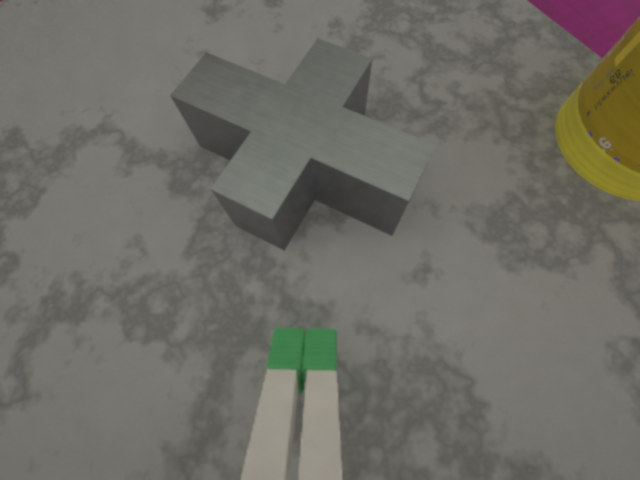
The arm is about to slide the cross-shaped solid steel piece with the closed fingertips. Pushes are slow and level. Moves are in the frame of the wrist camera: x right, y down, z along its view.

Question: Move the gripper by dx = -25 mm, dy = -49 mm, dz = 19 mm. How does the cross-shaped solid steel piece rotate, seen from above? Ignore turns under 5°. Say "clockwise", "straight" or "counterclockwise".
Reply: clockwise

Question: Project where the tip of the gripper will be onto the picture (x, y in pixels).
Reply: [242, 197]

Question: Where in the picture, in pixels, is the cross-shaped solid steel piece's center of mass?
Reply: [300, 145]

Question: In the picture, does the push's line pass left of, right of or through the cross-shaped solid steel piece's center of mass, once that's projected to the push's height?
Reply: Left of it

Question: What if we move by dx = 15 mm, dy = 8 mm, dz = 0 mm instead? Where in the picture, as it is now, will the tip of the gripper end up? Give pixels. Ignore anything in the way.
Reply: [351, 367]
